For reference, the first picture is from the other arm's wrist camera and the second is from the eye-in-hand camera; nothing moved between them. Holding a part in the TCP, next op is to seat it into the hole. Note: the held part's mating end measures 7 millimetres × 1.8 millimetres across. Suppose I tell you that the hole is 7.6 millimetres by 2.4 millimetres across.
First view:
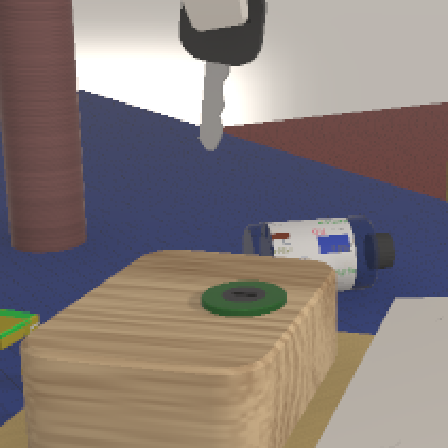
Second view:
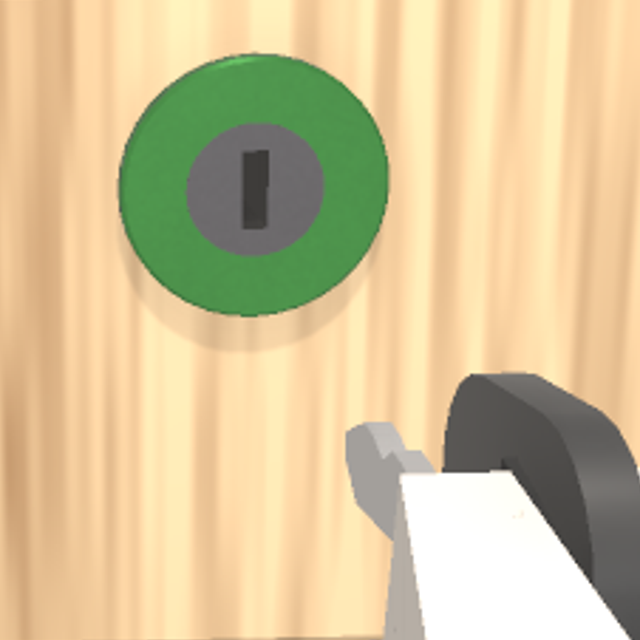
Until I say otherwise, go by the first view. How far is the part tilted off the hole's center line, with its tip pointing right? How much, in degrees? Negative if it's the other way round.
-6

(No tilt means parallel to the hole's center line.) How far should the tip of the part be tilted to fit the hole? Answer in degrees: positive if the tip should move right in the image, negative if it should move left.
+6°

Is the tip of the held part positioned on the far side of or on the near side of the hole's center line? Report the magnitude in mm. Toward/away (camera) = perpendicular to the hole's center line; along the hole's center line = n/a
Far side, 3.6 mm

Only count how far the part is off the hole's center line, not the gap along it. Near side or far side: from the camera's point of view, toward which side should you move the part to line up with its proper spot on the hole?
Near side

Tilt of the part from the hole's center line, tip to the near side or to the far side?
Far side
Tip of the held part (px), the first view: (210, 149)
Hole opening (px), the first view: (244, 294)
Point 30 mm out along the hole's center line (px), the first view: (242, 196)
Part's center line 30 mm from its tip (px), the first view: (220, 46)
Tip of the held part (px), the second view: (358, 445)
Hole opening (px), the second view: (255, 190)
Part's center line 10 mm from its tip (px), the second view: (395, 480)
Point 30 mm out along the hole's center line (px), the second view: (325, 273)
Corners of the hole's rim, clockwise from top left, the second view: (242, 151), (268, 150), (267, 228), (241, 229)
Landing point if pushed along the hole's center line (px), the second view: (250, 285)
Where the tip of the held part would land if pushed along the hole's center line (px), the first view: (214, 291)
